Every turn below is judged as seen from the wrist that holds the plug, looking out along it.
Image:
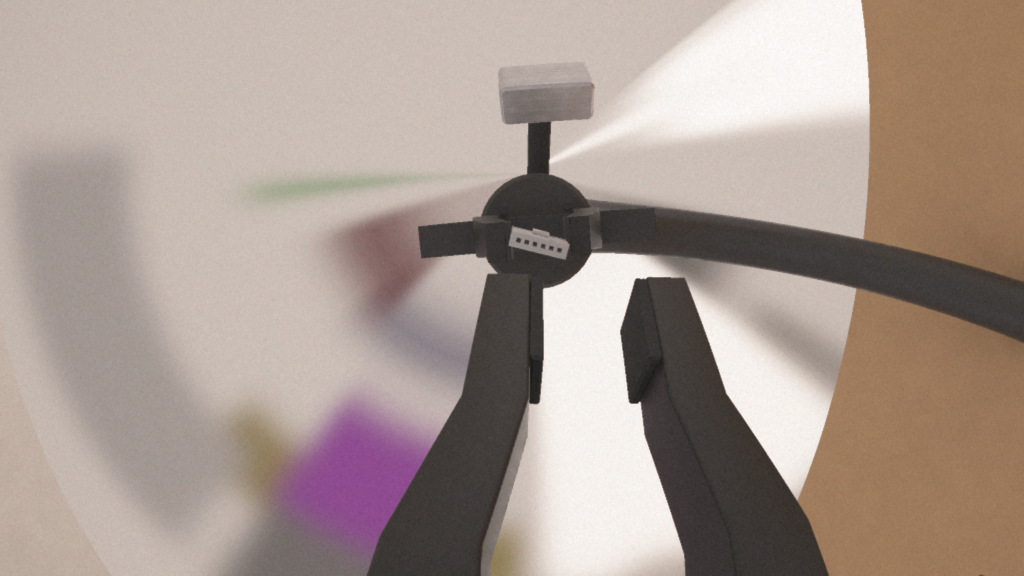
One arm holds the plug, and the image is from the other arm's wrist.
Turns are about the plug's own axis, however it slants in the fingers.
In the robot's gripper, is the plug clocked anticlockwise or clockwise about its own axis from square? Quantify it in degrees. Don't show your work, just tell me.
Anticlockwise, 19°
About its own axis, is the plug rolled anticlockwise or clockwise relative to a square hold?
Anticlockwise
